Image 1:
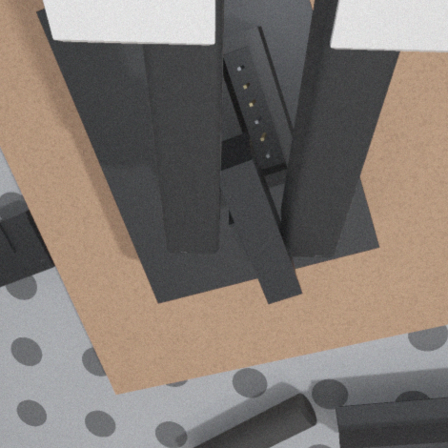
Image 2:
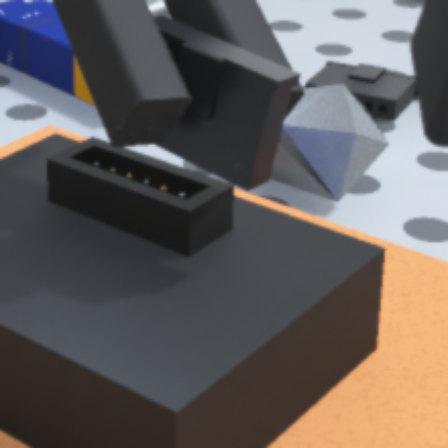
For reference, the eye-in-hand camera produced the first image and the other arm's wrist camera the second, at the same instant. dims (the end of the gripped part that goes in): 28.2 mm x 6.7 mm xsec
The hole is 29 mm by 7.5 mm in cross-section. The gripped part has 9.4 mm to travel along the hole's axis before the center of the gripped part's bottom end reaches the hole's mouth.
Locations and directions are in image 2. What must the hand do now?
Tilt the gripped part's rear end 11 degrees left, pivoting on its leading end. Shift the gripped part 10.2 mm left and 12.7 mm to the far side. Then guide it straight in.

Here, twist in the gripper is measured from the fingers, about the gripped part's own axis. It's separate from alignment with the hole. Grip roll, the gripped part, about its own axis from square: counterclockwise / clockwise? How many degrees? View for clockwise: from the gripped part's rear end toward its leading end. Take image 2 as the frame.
Counterclockwise, 22 degrees
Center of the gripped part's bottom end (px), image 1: x=255, y=194
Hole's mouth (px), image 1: x=253, y=114
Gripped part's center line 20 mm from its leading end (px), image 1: x=260, y=234
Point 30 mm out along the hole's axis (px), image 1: x=234, y=139
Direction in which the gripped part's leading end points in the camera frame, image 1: [0.00, -0.43, 0.90]
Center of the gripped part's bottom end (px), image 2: x=193, y=155
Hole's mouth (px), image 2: x=137, y=171
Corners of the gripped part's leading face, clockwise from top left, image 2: x=121, y=129, x=143, y=121, x=268, y=182, x=247, y=192
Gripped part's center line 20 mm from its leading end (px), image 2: x=216, y=52
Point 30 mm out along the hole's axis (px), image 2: x=137, y=23
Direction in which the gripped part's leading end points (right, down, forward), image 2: [-0.17, 0.91, 0.37]
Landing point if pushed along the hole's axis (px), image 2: x=192, y=202
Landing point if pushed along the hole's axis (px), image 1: x=259, y=183
